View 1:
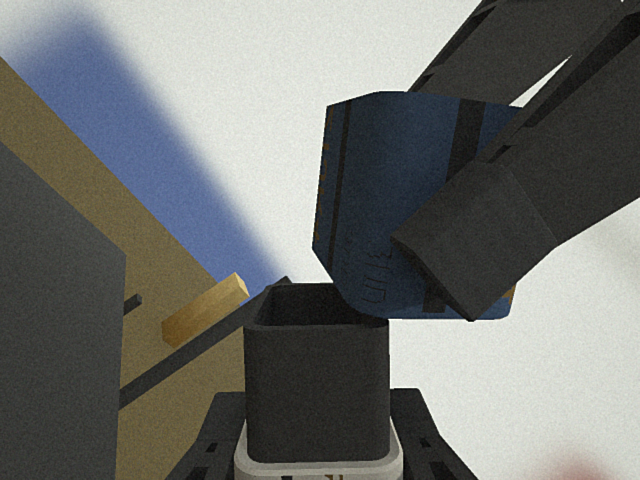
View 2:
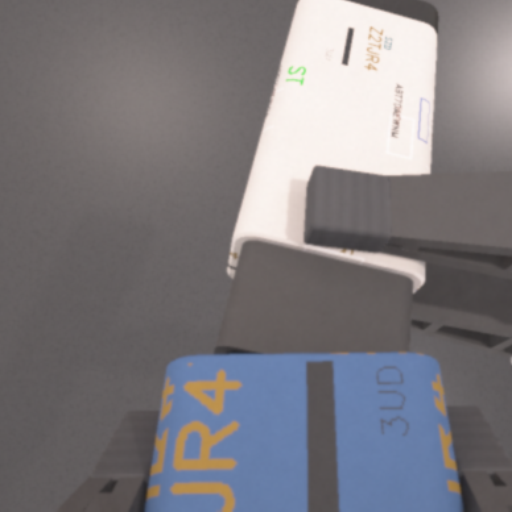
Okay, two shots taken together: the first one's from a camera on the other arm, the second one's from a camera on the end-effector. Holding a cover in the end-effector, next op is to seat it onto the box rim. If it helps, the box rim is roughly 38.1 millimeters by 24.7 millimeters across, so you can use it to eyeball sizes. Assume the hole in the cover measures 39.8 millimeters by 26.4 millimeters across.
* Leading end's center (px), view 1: (394,274)
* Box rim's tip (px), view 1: (316,300)
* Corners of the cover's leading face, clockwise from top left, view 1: (307,243), (415,249), (525,320), (356,319)
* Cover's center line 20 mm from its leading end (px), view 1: (409,180)
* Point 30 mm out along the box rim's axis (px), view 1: (313,154)
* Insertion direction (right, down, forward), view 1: [0.02, 1.00, 0.09]
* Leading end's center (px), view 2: (303,384)
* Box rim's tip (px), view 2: (303,378)
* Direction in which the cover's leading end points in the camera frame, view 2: [-0.02, -0.79, 0.61]
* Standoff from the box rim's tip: 4.8 mm
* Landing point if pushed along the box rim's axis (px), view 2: (308,356)
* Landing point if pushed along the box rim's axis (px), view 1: (394,296)
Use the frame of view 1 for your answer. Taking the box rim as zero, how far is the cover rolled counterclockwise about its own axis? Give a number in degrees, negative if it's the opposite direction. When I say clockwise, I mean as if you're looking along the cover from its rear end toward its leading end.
11
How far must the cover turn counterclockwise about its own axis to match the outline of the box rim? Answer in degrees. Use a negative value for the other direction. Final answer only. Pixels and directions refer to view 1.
-11
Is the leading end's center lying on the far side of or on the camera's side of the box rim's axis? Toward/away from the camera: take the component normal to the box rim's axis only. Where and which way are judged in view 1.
Far side
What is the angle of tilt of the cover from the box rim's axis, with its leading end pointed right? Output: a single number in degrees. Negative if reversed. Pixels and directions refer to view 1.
-8
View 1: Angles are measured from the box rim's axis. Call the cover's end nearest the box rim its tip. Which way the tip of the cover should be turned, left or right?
It should be turned to the right.
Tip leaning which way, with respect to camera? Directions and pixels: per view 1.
Away from the camera.
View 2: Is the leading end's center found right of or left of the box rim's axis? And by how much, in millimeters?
0.2 mm right
